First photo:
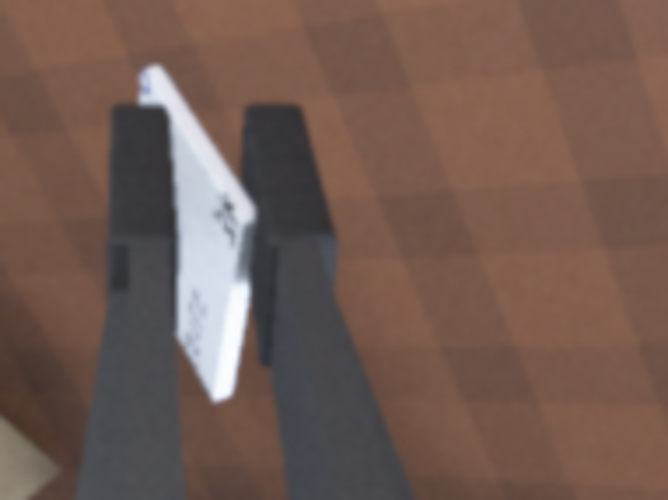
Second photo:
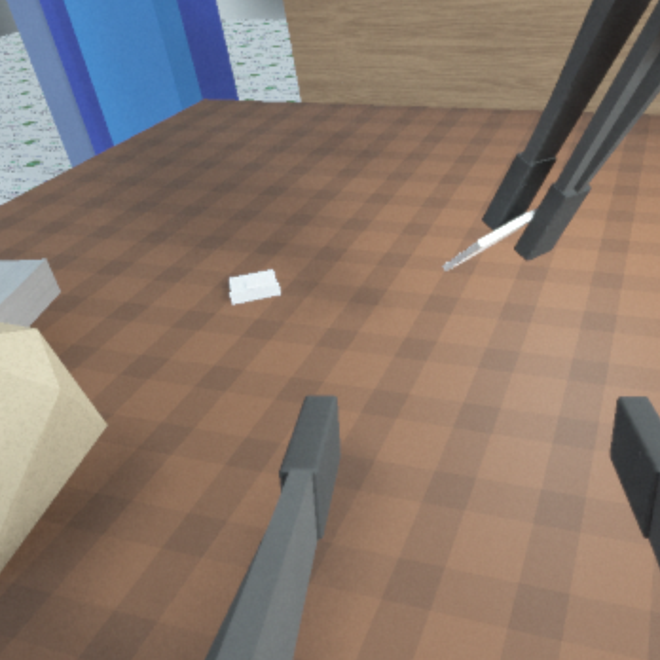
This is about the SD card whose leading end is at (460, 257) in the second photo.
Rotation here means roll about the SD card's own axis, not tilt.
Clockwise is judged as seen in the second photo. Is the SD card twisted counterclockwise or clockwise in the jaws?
clockwise

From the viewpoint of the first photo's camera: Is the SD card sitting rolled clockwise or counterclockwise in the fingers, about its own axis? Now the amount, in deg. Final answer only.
24 degrees counterclockwise
